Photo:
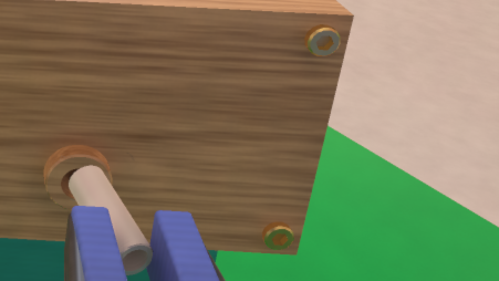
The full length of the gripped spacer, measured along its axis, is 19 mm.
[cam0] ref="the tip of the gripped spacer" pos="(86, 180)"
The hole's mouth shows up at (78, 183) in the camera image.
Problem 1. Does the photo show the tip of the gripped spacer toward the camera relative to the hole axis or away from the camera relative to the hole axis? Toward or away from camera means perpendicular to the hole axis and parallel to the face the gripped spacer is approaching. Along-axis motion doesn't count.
Toward
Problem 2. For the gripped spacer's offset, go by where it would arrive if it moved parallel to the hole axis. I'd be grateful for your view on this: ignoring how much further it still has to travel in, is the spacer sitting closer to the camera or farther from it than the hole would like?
closer
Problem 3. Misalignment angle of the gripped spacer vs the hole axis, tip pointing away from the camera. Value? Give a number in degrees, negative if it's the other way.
-11
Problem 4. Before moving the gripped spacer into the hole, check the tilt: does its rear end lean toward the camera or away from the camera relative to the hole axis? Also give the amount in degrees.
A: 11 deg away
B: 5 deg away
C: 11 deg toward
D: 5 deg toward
A
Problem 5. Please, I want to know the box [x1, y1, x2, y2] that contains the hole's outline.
[60, 168, 97, 198]
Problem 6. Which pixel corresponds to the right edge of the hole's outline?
(96, 180)
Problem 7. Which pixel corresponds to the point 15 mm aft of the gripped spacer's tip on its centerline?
(122, 240)
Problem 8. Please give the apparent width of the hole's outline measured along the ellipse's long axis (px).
36 px
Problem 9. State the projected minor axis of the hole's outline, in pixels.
30 px
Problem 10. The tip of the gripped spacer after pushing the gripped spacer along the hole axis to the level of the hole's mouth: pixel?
(73, 126)
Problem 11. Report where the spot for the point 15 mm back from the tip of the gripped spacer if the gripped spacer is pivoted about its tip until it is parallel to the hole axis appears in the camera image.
(99, 233)
